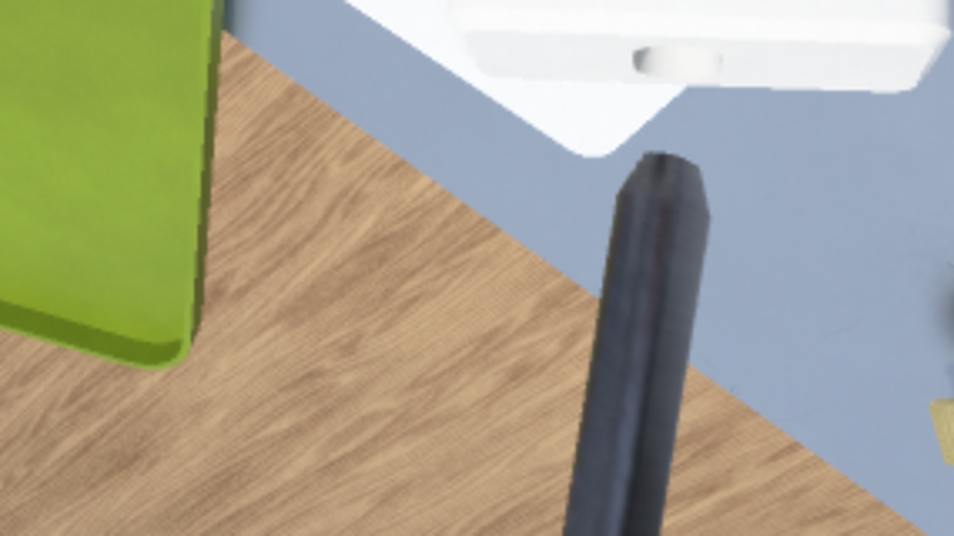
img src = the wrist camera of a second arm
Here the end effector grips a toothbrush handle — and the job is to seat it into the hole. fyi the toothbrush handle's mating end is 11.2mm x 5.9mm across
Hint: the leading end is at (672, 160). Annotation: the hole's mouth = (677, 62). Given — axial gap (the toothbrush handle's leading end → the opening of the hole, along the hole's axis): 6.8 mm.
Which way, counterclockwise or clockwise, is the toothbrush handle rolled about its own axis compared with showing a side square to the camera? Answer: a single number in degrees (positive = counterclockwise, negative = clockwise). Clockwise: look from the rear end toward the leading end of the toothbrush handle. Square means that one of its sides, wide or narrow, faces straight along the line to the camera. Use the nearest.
+25.7
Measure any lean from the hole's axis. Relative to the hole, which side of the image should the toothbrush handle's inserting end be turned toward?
Left
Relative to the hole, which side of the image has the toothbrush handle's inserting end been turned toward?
Right
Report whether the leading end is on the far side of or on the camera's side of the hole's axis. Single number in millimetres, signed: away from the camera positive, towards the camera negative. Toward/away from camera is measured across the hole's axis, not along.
+7.1
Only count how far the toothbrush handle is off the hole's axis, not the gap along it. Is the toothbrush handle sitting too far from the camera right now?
Yes
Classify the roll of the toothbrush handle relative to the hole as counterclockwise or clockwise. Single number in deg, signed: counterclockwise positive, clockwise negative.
+23.8
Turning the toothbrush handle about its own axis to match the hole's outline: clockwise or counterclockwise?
Clockwise
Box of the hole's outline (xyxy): [632, 45, 722, 78]
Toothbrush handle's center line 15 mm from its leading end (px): (643, 336)
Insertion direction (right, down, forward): [0.03, -1.00, 0.02]
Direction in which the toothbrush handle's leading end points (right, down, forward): [0.16, -0.99, 0.03]
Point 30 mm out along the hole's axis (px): (665, 435)
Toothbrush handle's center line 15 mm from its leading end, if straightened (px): (666, 338)
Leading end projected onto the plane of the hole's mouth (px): (674, 80)
